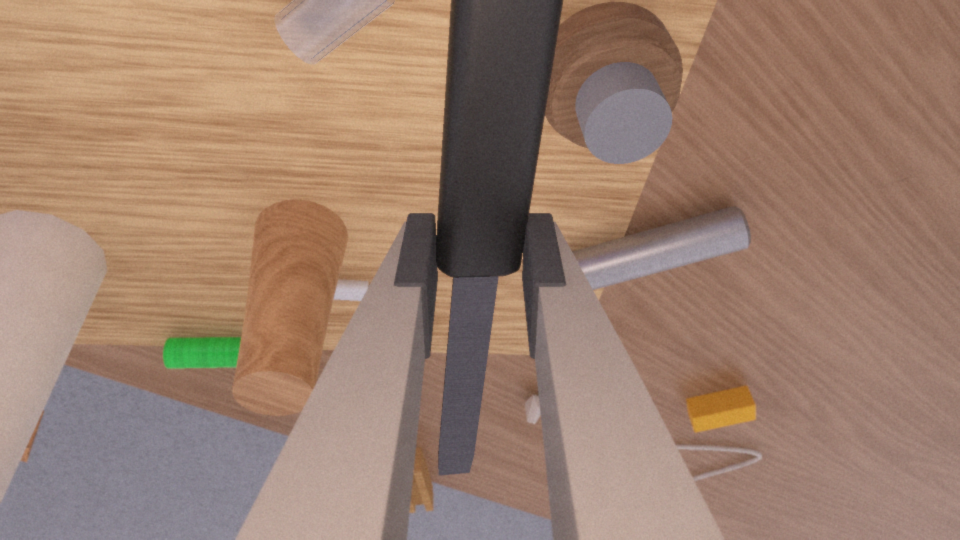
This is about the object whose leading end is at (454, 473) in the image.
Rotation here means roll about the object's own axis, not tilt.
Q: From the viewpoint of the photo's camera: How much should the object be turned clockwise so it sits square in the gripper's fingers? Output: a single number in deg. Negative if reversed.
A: +10
